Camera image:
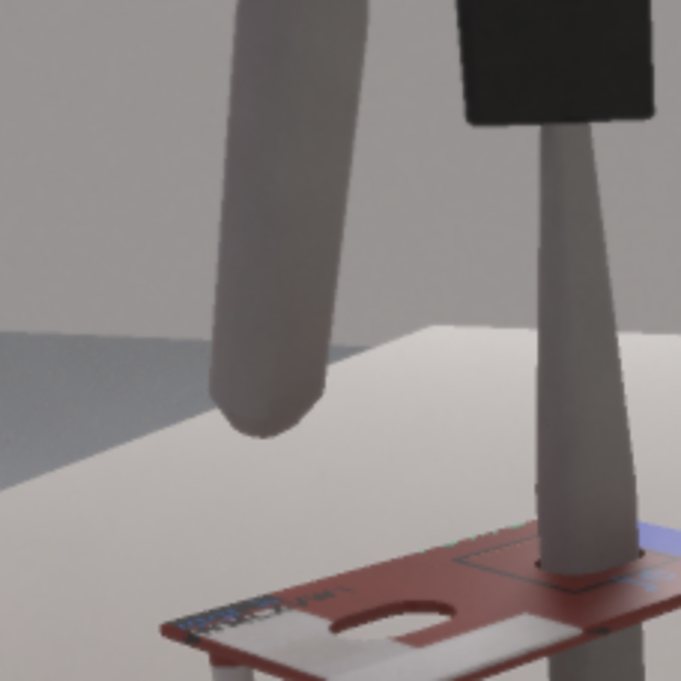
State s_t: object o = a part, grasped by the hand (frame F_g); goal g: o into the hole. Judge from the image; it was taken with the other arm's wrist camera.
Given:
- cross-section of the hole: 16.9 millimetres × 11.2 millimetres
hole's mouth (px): [393, 619]
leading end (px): [264, 420]
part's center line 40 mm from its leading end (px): [298, 73]
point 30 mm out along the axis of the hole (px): [364, 369]
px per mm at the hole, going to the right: 8.3
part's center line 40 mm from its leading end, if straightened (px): [208, 41]
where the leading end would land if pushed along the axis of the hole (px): [292, 611]

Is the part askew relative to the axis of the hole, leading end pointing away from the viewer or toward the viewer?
away

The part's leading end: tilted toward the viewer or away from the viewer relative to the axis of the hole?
away

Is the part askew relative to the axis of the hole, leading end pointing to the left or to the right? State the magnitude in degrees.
left, 12°

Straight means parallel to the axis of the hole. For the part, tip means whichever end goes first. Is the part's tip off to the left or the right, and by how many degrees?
The left, 12°

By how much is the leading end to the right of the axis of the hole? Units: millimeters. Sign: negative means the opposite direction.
-12

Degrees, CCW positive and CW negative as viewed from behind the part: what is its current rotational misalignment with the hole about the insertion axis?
19°

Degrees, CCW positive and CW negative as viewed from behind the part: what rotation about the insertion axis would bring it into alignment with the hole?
-19°

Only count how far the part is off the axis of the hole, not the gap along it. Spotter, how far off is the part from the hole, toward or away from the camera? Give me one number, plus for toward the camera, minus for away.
-6 mm

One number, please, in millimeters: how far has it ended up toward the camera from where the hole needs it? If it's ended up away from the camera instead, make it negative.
-6 mm
